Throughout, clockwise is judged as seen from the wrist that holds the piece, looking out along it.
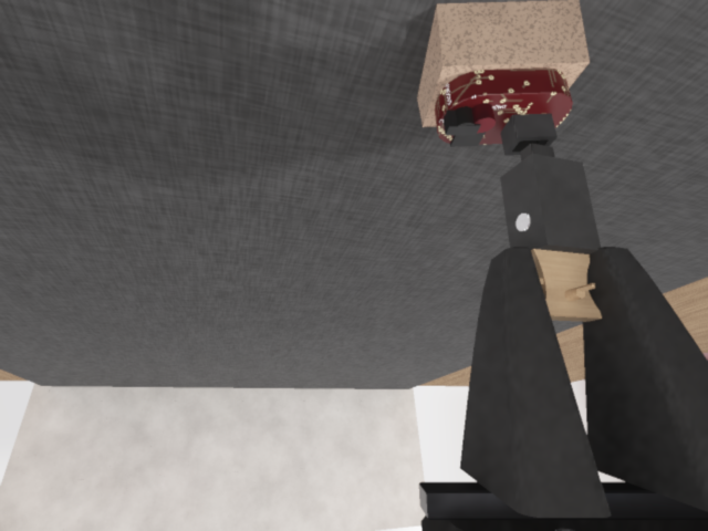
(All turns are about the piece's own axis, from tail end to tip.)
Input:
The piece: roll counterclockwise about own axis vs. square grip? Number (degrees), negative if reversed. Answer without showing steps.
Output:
-15
